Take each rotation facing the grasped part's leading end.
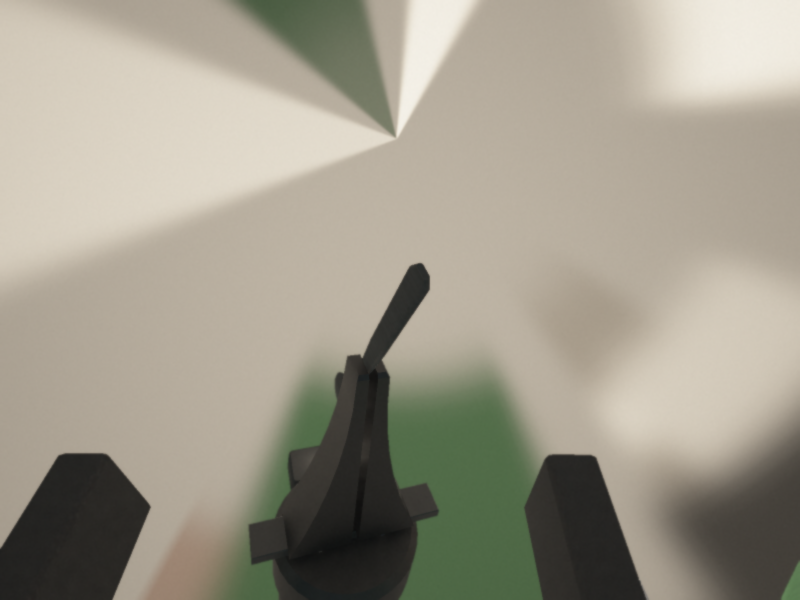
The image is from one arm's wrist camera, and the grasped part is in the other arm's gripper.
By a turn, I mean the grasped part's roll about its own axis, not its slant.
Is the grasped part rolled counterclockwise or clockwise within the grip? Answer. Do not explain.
counterclockwise
